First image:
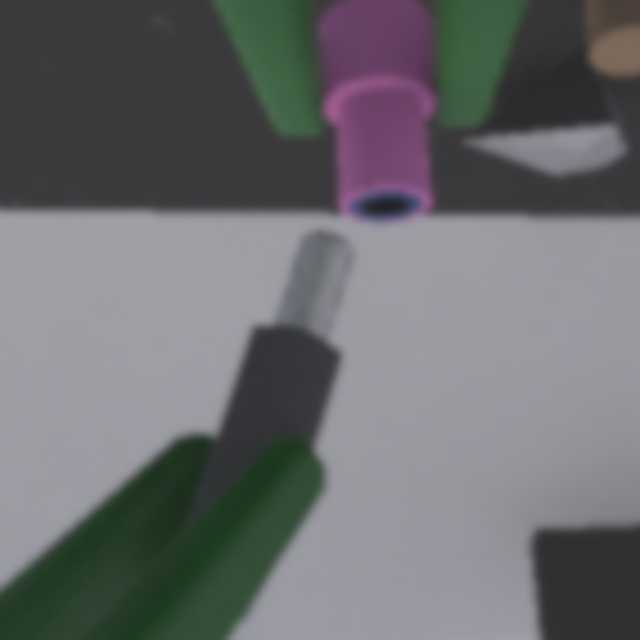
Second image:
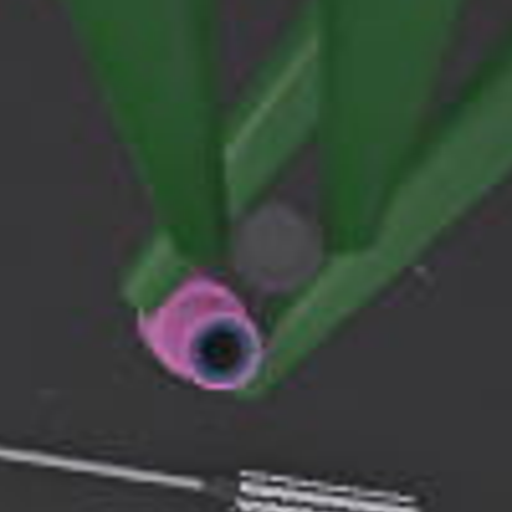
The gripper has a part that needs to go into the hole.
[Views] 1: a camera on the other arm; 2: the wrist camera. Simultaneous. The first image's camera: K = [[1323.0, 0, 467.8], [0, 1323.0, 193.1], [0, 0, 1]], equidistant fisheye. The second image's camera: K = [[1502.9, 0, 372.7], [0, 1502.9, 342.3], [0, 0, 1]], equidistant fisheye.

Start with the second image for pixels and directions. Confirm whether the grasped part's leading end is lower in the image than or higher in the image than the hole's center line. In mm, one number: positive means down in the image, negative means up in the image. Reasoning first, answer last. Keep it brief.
Leading end at [276, 255], hole at [221, 351]
Gap along the axis ≈ 9.0 mm
Pushed straight in, it lands at [257, 244]
Its miss has a component of 104.6 px up in the image
Scale that way ≈ 7.99 px/mm
Offset = 104.6 / 7.99 = 13.1 mm
Final answer: -13.1
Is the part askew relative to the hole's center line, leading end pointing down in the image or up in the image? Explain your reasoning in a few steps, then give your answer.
Leading end at [276, 255]
30 mm back along its center line: [276, 241]
If it were straight, that would be at [357, 304]
The difference has a component of 64.3 px up in the image
At about 10.1 px/mm, that's 64.3 / 10.1 = 6.4 mm
Its tail end leans asin(6.4 / 30) = 12° that way, so its leading end points down in the image
Final answer: down
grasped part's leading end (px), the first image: [330, 239]
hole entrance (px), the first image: [385, 206]
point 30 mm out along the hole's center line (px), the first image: [403, 475]
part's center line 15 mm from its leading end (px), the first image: [284, 382]
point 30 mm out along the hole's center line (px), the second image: [286, 413]
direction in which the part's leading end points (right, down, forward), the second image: [-0.06, -0.01, 1.00]
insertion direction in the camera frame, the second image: [-0.32, -0.21, 0.92]
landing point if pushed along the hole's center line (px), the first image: [327, 157]
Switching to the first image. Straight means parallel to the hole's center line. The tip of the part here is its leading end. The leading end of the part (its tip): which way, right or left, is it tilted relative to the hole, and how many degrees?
Right, 19°
